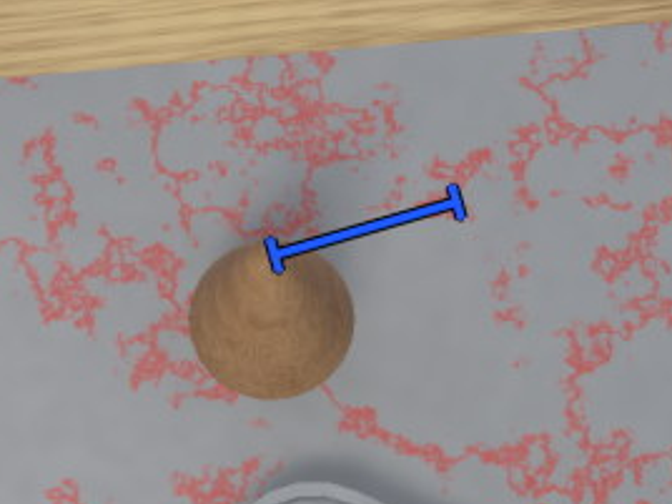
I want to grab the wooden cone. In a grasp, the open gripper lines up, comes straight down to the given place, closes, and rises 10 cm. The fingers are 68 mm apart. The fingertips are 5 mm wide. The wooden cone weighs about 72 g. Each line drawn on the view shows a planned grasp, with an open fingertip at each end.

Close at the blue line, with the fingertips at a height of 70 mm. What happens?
A finger hits the wooden cone on the way in.
